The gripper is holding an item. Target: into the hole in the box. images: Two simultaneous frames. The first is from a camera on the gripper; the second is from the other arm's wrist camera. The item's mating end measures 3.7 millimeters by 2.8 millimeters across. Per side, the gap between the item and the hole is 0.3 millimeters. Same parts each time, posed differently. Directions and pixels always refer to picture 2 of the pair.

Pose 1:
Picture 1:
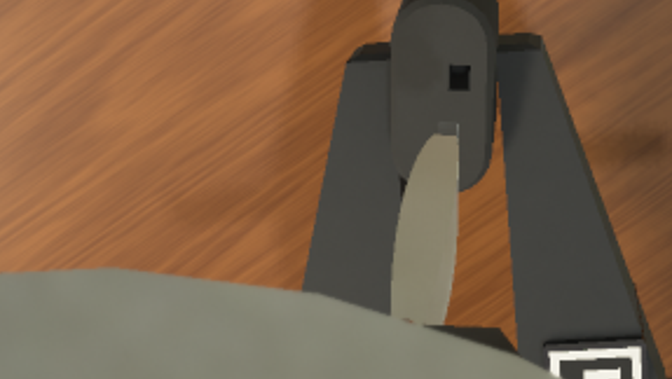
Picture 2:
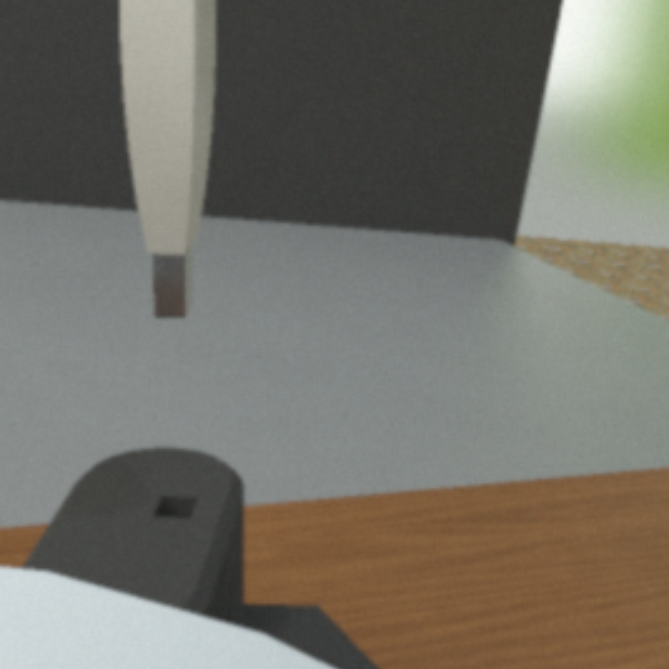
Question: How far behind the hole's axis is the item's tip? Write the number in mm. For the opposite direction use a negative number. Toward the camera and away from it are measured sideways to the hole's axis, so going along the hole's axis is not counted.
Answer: 0.0
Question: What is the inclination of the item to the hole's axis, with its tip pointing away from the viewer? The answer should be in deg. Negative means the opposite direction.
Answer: 0
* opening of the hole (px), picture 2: [176, 505]
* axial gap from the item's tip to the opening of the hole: 18.2 mm

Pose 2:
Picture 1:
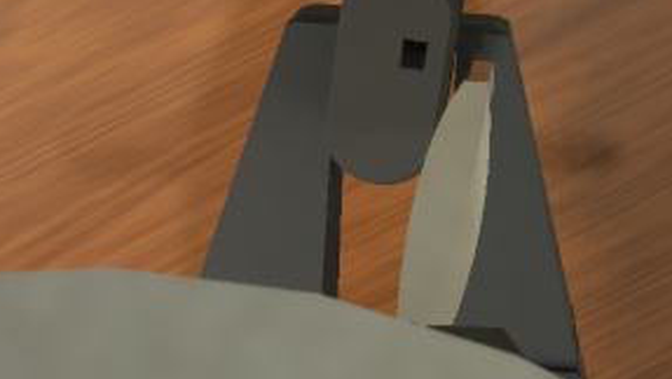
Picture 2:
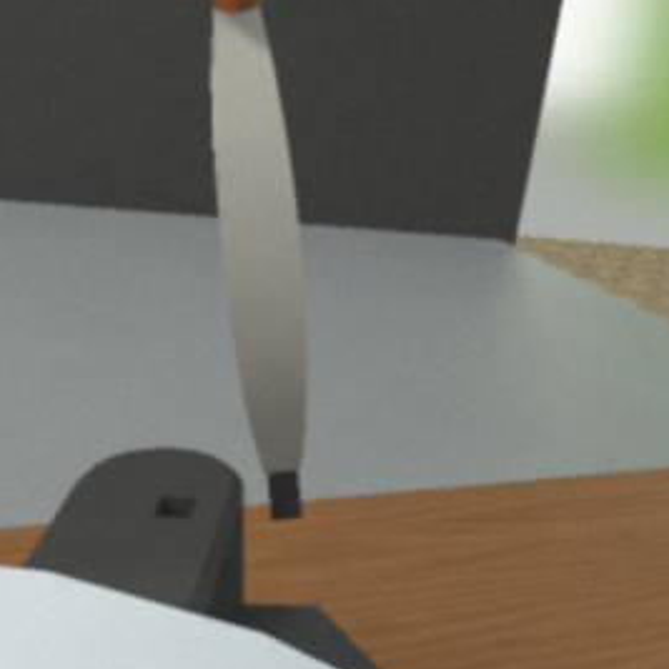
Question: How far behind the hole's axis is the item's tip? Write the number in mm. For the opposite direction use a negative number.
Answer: -2.0
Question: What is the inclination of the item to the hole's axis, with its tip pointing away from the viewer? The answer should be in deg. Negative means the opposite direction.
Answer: 12
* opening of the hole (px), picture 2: [176, 505]
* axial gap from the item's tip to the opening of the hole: 0.6 mm

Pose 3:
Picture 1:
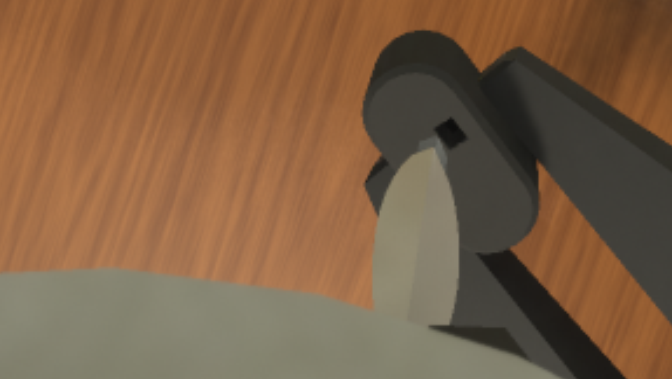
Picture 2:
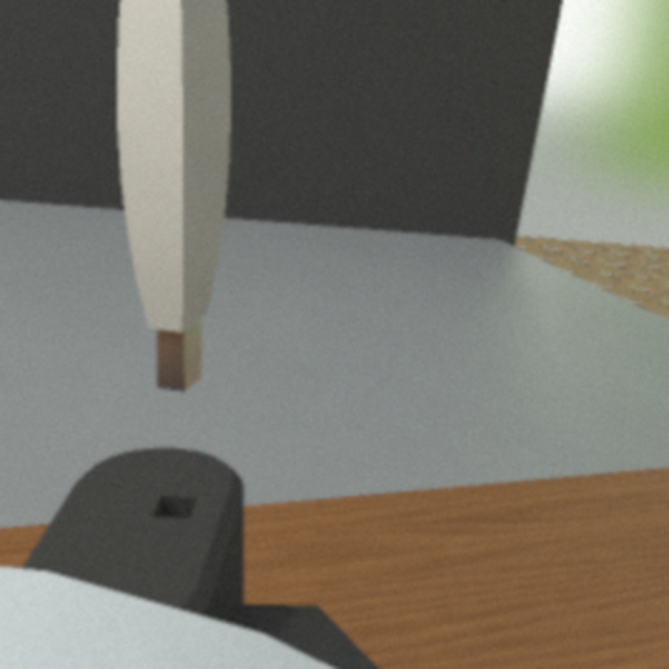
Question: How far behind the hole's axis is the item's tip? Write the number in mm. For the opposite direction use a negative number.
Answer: 3.1
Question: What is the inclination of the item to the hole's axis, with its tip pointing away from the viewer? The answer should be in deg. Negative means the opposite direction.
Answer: 0
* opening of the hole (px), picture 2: [176, 505]
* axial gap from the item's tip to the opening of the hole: 10.4 mm

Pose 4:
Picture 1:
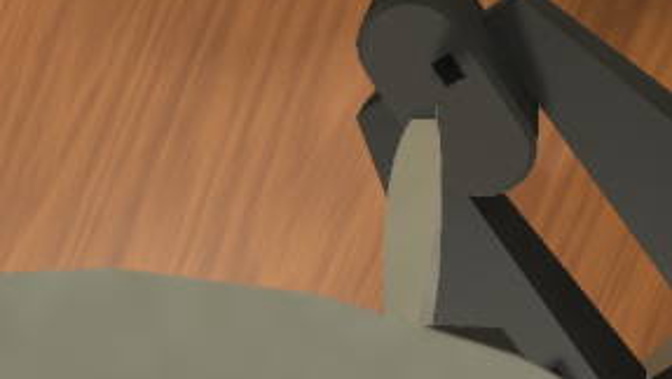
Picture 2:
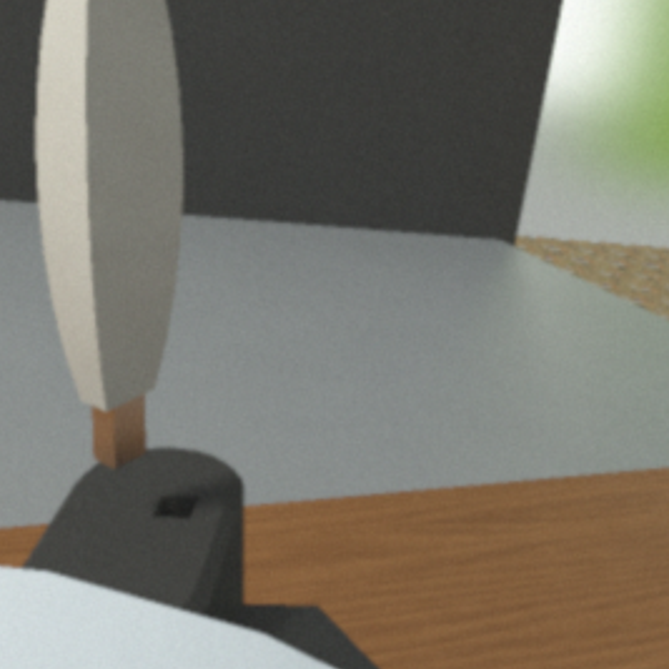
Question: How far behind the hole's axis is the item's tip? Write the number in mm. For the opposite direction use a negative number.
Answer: -1.3
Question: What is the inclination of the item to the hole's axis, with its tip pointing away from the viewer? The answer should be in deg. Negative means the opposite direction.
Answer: 5
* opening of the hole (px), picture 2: [176, 505]
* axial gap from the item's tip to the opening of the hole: 5.5 mm

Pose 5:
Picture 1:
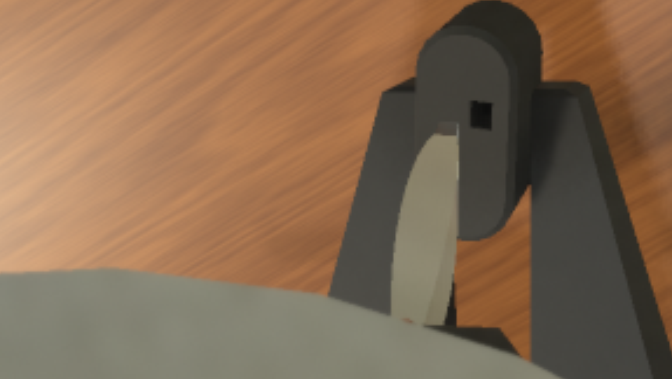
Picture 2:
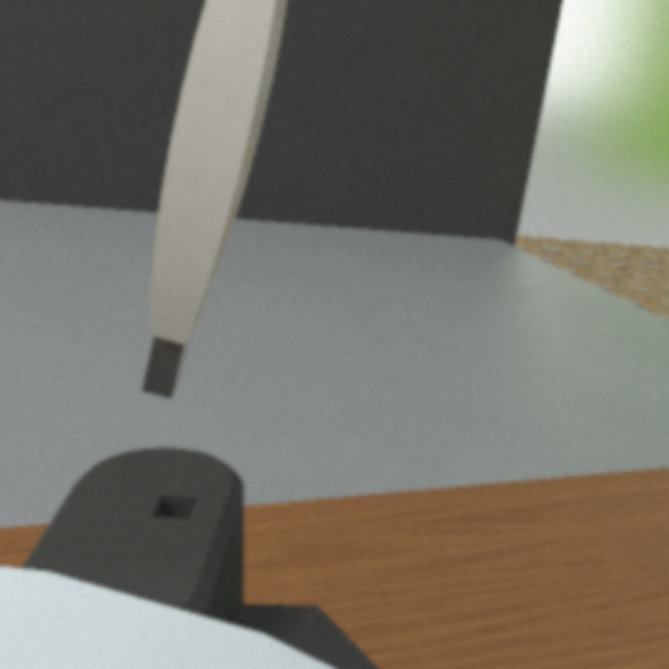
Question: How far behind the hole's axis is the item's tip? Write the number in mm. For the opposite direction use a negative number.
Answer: 1.6
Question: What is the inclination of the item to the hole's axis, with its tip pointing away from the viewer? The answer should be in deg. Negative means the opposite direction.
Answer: 8
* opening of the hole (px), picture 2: [176, 505]
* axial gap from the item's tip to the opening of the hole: 10.8 mm
